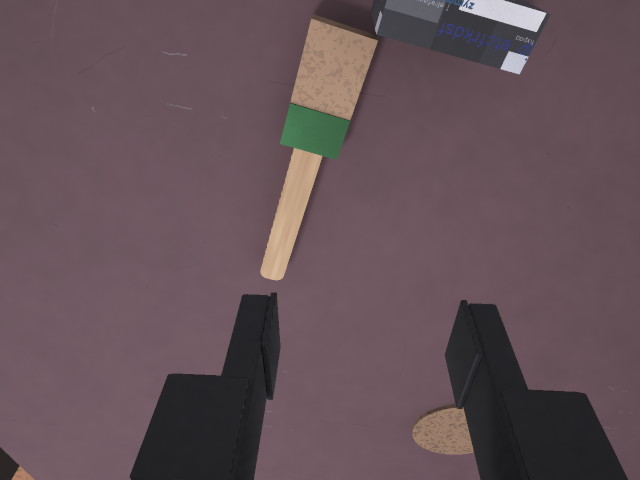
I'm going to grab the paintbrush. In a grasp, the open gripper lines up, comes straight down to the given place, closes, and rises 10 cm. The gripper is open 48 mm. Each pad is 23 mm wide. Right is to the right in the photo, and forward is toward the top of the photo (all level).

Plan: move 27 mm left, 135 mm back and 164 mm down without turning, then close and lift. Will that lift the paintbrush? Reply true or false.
false

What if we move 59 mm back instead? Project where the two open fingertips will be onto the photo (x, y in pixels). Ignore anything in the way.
(288, 431) and (421, 437)

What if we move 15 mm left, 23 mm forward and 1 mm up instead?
(210, 259) and (405, 266)

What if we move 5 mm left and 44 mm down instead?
(281, 227) and (414, 232)
